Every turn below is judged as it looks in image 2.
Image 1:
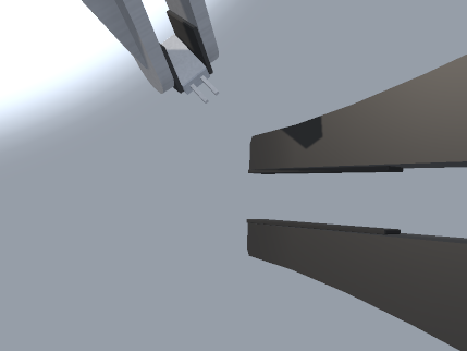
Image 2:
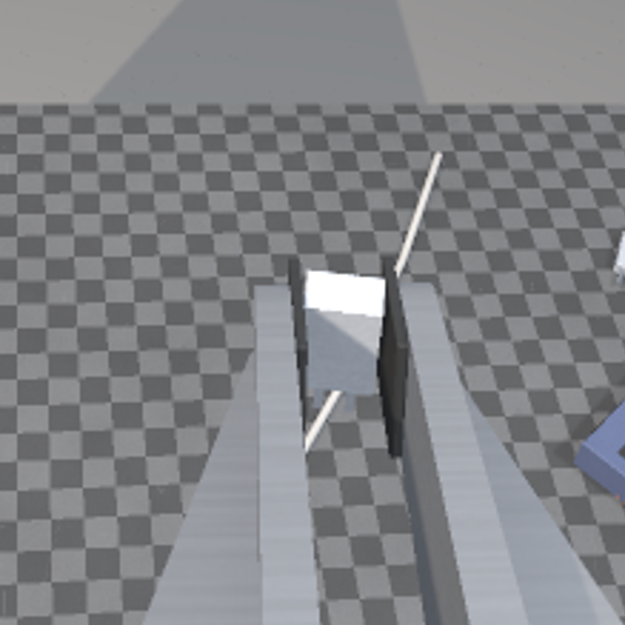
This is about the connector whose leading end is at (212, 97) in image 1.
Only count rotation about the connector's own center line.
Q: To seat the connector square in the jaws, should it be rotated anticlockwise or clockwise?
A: Anticlockwise
